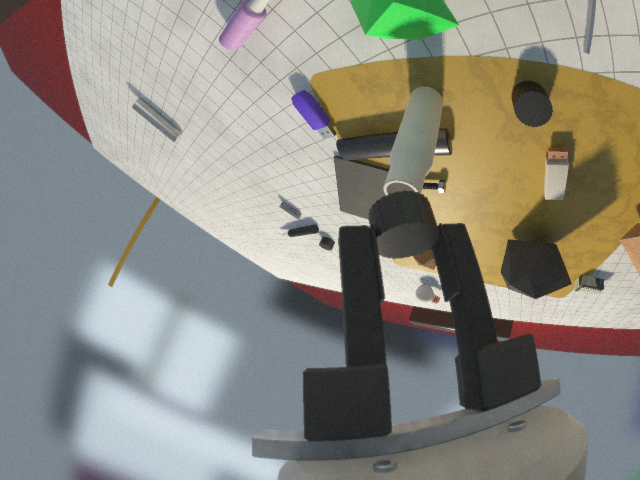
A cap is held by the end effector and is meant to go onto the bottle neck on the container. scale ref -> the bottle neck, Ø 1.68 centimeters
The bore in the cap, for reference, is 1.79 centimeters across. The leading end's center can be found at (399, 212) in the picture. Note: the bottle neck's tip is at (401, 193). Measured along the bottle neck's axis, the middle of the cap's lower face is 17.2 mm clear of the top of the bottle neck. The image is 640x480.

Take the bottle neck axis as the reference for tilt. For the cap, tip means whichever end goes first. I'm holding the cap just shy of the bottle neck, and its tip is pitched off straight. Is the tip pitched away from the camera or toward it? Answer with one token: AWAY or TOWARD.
AWAY
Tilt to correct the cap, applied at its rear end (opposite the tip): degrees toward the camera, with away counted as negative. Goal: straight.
-8.0°
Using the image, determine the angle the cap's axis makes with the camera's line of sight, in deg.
54.5
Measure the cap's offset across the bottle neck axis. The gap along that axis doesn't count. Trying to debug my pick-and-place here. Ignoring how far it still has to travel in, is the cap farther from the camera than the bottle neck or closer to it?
Closer
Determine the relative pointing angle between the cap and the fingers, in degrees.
0.0
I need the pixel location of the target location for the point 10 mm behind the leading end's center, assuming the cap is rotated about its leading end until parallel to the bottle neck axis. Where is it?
(391, 235)
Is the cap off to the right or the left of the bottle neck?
It's off to the right.
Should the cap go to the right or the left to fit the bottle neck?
It should go to the left.
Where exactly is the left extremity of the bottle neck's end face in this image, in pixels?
(383, 187)
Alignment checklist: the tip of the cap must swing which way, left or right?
right
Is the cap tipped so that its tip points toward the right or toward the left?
Its tip points toward the left.
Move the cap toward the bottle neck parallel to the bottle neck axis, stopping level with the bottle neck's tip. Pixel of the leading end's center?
(409, 177)
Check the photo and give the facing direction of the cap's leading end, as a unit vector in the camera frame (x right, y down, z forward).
[-0.03, -0.85, 0.53]
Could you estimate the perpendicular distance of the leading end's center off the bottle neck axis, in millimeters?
12.1
